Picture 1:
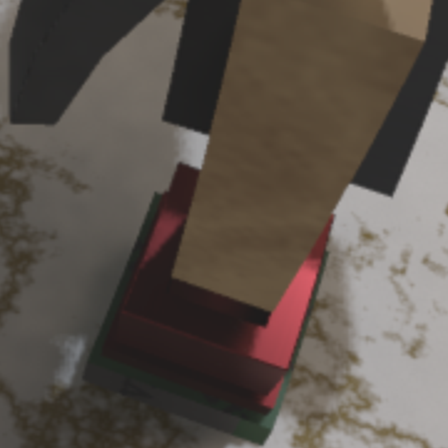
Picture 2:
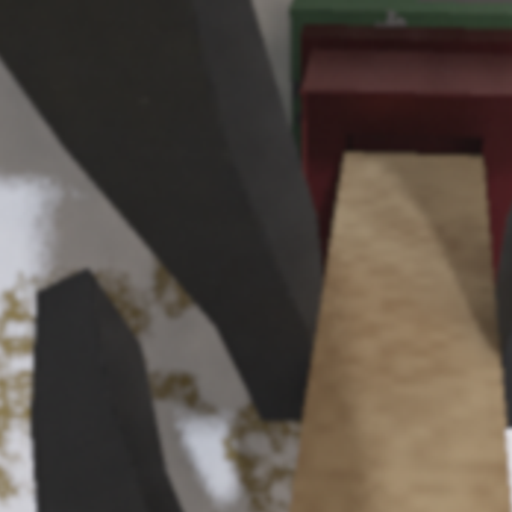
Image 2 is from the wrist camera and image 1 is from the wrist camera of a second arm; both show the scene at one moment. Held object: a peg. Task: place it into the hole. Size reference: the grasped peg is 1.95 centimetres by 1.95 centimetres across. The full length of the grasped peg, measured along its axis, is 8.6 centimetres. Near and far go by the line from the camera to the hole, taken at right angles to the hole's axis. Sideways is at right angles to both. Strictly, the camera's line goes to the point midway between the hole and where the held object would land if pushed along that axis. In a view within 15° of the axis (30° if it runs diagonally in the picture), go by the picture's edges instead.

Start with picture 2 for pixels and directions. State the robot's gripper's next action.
It's lined up and straight, so guide it straight in.
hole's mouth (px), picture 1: [232, 262]
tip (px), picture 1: [238, 246]
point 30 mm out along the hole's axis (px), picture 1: [260, 195]
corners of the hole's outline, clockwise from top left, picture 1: [199, 198], [297, 232], [266, 328], [164, 292]
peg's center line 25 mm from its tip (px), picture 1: [263, 187]
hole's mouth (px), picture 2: [413, 198]
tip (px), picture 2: [411, 218]
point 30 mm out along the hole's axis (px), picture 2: [410, 291]
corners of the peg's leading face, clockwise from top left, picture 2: [345, 153], [482, 157], [475, 279], [345, 276]
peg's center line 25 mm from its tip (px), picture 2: [409, 298]
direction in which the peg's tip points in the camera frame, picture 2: [0.03, -0.52, 0.85]
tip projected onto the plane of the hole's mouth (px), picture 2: [412, 197]
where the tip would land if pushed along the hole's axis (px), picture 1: [232, 261]
